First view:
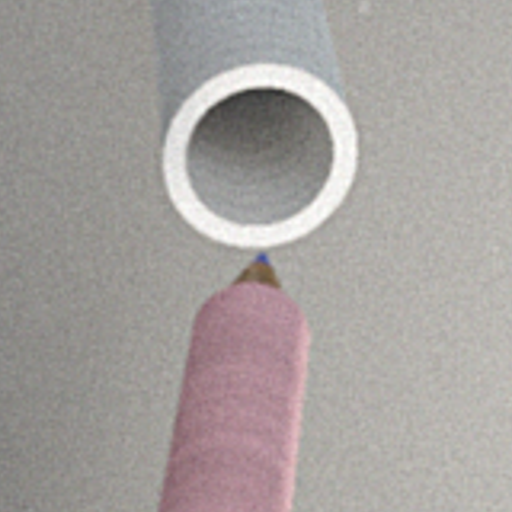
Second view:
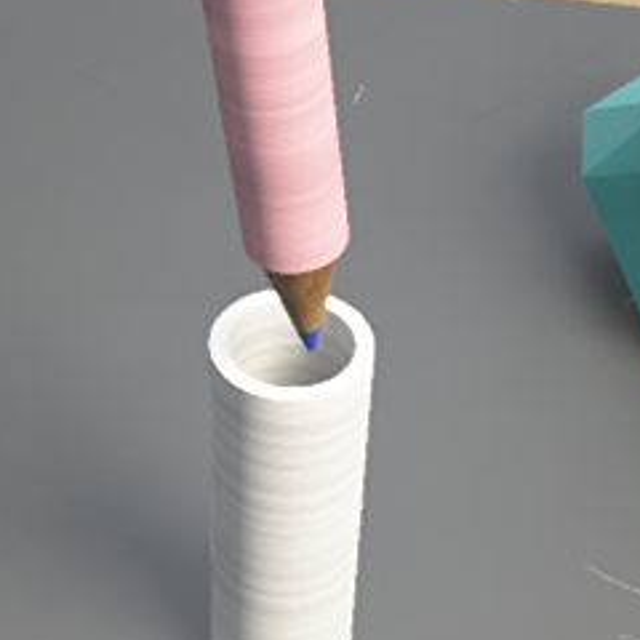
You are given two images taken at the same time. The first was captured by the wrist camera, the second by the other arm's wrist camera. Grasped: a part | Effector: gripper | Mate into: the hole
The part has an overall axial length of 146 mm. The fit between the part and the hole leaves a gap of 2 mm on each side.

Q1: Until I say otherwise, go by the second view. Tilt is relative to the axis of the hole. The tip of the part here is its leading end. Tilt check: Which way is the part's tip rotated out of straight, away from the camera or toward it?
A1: The tip is rotated 2.1° away from the camera.
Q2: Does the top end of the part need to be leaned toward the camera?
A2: No
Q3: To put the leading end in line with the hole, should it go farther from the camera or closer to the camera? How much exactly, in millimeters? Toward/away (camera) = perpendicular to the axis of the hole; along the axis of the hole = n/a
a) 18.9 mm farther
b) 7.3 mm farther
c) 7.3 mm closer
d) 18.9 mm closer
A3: b
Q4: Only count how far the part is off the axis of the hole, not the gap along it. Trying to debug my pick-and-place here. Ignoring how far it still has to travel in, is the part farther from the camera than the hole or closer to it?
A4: Closer
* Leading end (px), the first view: (261, 257)
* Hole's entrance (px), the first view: (259, 157)
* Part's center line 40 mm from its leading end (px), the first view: (229, 471)
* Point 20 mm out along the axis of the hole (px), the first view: (274, 250)
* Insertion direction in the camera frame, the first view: [0.01, -0.63, 0.77]
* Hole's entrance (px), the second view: (291, 343)
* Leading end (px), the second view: (311, 347)
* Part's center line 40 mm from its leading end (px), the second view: (268, 43)
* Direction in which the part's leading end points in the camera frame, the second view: [0.08, 0.68, 0.73]
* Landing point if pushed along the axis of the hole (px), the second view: (309, 388)
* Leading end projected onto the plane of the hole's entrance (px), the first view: (257, 229)
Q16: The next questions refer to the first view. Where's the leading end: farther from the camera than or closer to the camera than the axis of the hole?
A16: Farther
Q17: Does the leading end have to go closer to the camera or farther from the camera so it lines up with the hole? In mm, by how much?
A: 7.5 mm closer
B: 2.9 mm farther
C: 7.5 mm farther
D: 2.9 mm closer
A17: A
